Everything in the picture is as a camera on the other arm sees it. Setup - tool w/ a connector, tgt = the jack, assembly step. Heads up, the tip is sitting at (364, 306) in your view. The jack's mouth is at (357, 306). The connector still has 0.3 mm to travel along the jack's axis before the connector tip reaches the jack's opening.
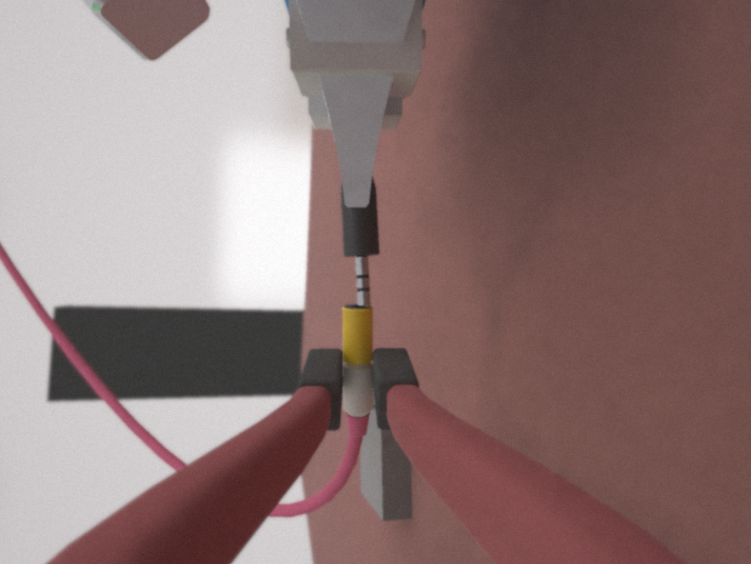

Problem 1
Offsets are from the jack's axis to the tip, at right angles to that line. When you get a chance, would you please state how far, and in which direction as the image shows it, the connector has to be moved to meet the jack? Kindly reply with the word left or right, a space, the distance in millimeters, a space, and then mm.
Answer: left 1.8 mm
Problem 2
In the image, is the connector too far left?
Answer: No
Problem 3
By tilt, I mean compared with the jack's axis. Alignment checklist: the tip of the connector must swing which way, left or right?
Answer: left
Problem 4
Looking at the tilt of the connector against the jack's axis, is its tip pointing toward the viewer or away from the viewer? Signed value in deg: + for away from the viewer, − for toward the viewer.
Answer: -7
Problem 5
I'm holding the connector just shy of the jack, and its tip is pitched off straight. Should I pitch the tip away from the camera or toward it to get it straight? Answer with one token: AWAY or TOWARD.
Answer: AWAY
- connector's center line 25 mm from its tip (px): (359, 215)
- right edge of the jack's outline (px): (364, 306)
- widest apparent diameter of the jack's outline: 14 px
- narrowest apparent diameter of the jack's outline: 3 px
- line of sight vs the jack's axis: 79°
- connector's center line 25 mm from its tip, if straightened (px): (364, 214)
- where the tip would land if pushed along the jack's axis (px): (364, 307)
